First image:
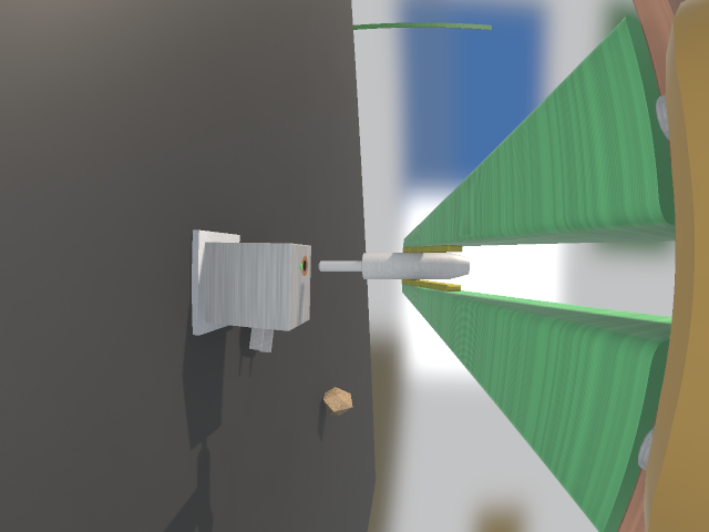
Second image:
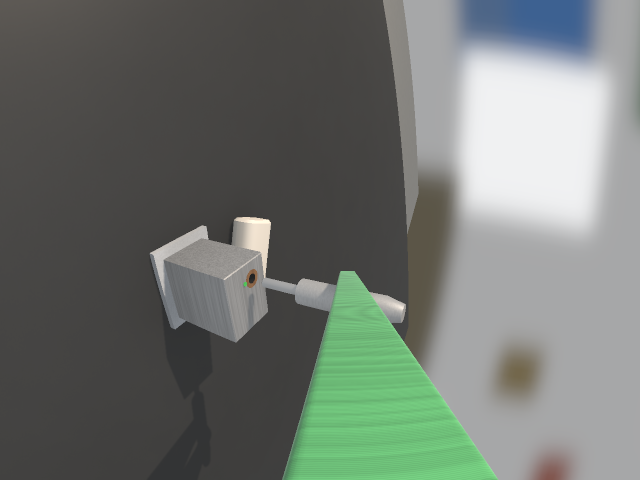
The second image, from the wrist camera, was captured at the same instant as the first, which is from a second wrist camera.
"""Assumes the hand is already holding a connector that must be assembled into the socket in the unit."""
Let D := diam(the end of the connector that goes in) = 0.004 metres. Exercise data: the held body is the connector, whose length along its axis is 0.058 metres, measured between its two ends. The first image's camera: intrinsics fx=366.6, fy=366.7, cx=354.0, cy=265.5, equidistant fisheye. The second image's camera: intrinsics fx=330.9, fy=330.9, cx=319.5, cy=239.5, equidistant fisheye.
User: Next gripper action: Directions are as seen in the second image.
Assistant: It's lined up and straight, so guide it straight in.
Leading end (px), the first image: (319, 266)
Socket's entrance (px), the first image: (304, 265)
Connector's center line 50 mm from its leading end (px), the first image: (447, 265)
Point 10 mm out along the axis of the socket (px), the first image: (328, 266)
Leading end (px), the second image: (263, 282)
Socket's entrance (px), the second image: (251, 278)
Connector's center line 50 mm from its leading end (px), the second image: (380, 308)
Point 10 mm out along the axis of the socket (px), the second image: (271, 283)
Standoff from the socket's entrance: 6.2 mm
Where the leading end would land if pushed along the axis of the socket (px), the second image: (251, 278)
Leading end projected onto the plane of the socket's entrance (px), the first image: (304, 265)
